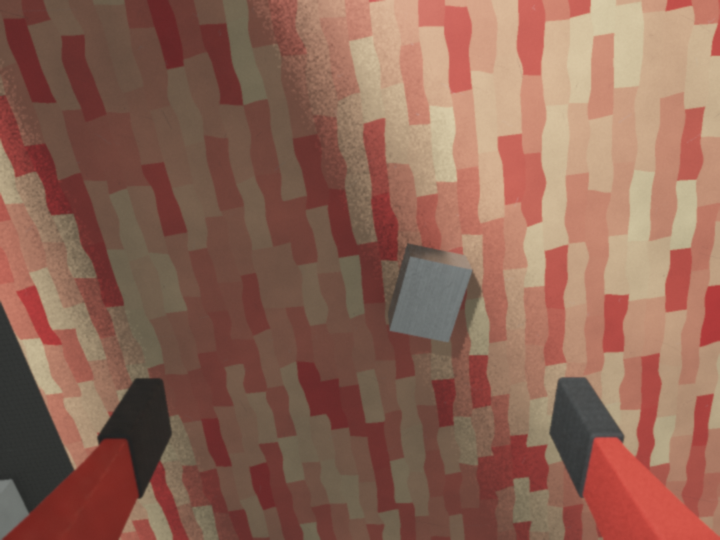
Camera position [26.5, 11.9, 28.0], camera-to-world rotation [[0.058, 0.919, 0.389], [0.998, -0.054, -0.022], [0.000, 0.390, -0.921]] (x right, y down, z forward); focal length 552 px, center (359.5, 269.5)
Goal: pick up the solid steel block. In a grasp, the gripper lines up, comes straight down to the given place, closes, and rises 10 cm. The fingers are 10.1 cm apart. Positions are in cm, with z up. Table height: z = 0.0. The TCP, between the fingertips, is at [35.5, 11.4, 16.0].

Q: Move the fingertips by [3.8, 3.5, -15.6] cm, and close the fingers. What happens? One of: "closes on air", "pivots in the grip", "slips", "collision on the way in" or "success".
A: success

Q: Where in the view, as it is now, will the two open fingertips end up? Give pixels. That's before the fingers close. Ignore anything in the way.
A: [335, 284] and [520, 284]

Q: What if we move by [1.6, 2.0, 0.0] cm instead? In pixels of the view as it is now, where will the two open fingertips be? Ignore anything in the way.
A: [252, 450] and [622, 449]

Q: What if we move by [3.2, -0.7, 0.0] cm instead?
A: [167, 500] and [520, 500]

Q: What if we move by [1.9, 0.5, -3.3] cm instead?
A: [227, 391] and [532, 391]
